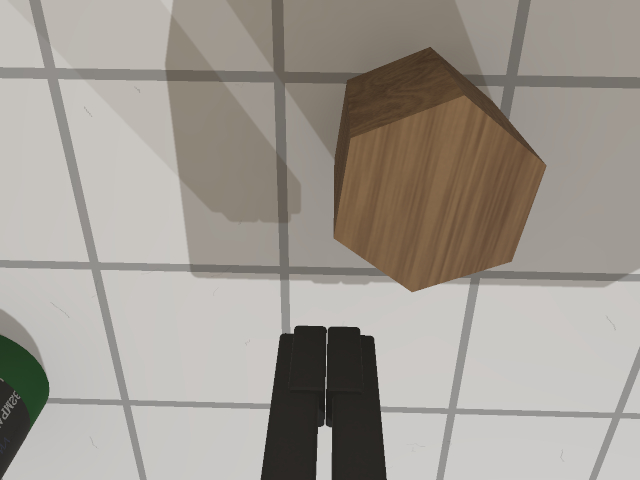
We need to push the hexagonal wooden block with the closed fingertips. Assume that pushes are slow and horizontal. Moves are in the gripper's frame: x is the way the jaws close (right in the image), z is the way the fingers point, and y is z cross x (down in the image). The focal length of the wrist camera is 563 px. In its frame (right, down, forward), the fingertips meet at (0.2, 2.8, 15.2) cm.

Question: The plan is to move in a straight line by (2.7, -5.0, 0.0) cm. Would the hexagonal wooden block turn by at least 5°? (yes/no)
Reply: yes

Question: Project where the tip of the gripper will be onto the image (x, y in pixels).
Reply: (452, 173)

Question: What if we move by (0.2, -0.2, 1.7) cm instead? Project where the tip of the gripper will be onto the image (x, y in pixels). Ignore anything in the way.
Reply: (333, 301)

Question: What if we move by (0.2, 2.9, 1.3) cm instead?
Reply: (333, 389)
